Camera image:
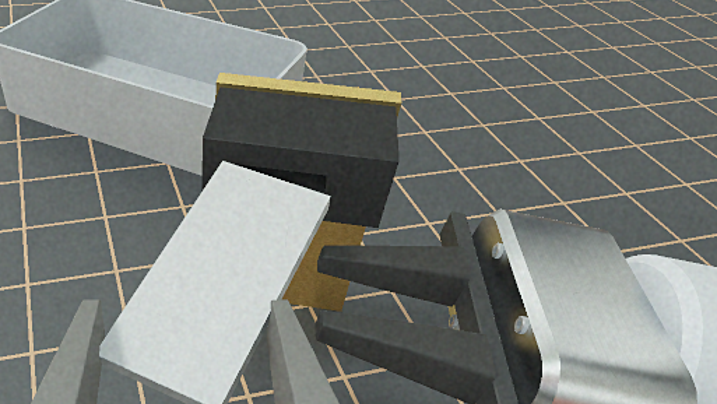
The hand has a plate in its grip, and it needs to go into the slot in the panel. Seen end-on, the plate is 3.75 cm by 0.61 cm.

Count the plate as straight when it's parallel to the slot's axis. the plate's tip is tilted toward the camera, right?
yes
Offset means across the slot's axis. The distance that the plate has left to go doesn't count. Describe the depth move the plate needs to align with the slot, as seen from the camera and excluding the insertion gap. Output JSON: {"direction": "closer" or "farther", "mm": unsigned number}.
{"direction": "farther", "mm": 7.7}
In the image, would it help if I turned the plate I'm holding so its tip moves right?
No
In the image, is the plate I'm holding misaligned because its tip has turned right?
Yes
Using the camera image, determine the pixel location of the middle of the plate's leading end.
(275, 184)
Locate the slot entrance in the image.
(272, 176)
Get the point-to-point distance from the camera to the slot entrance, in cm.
21.2 cm
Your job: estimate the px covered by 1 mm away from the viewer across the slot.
2.4
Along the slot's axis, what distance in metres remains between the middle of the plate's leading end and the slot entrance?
0.0149 m
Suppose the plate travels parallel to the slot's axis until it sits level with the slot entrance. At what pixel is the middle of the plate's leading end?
(279, 158)
